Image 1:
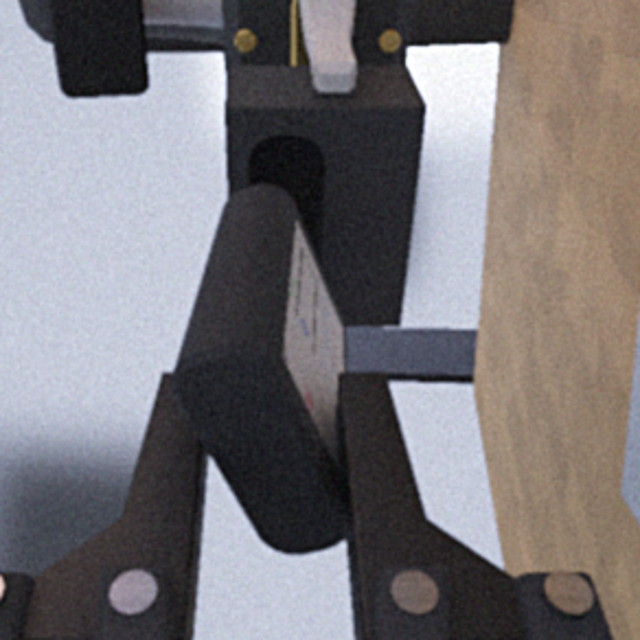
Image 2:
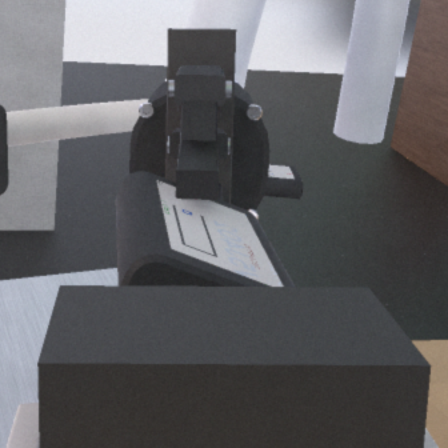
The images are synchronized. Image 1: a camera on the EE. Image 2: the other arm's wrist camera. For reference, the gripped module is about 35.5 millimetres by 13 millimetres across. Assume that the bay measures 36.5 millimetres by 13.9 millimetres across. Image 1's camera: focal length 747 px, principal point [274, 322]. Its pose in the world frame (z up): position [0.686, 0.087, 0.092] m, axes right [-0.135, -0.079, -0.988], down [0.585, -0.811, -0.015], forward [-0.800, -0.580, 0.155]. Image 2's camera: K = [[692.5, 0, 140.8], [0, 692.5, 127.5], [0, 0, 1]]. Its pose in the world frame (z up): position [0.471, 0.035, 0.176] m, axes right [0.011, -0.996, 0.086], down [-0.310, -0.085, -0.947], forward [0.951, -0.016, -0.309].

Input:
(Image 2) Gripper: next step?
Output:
Tilt the gripped module's back end 4° away from the camera, pivoting on its leading end. Roll it 22° clockwise, as seen from its back end. Shift the gripped module 2.3 mm left and 0.6 mm towards the camera. Then push it straight in.
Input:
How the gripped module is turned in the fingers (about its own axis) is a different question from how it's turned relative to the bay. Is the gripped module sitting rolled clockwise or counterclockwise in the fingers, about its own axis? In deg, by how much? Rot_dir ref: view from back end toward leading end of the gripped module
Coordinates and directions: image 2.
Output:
counterclockwise, 22°
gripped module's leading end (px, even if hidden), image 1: [286, 274]
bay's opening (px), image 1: [285, 227]
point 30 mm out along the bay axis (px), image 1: [288, 320]
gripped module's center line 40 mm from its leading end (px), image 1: [270, 422]
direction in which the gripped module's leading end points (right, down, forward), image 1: [0.07, -0.54, 0.84]
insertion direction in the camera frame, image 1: [0.00, -0.58, 0.81]
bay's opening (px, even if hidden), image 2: [212, 351]
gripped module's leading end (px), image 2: [218, 315]
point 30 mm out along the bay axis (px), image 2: [196, 276]
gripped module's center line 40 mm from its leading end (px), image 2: [191, 226]
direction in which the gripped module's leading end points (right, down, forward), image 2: [0.05, 0.24, -0.97]
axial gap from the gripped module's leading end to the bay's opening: 12.6 mm
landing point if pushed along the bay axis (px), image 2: [227, 351]
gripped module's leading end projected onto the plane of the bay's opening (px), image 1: [285, 239]
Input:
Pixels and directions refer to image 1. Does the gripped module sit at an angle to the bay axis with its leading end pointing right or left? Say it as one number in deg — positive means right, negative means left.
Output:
4
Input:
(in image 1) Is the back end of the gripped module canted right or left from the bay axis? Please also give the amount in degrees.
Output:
left, 4°
